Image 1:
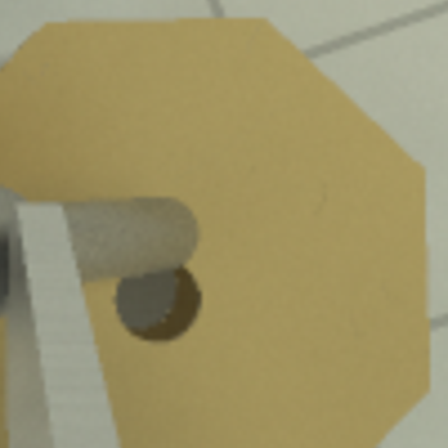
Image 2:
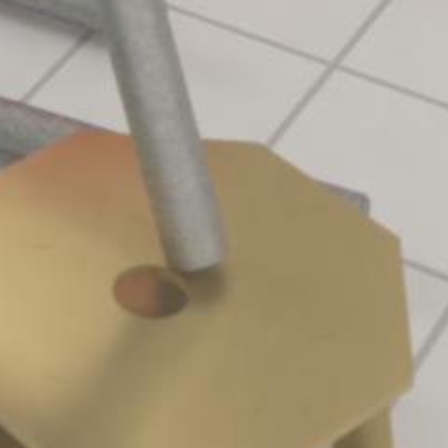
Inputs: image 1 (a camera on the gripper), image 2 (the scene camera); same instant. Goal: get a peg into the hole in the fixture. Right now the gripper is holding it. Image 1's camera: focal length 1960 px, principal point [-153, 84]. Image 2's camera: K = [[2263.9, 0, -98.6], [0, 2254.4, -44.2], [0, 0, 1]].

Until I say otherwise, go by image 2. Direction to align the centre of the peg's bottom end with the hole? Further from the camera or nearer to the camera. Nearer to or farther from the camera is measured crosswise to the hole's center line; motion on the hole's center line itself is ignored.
Nearer

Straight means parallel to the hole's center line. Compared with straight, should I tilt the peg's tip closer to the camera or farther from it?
Farther from the camera.

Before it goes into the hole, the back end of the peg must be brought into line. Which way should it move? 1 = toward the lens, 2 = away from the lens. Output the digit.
1

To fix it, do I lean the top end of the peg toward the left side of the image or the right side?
Right side

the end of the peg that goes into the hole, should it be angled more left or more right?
left

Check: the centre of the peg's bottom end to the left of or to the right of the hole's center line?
Right

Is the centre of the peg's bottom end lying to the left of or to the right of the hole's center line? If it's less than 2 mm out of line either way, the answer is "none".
Right
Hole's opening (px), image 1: [158, 300]
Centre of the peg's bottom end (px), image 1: [163, 233]
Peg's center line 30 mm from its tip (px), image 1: [46, 245]
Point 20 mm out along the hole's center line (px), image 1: [189, 316]
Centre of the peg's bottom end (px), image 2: [198, 255]
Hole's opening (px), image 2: [151, 291]
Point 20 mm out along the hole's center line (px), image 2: [162, 147]
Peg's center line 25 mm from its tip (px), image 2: [139, 40]
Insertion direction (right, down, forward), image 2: [0.00, 0.82, 0.57]
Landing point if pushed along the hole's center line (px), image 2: [197, 267]
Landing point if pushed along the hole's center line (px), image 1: [160, 233]
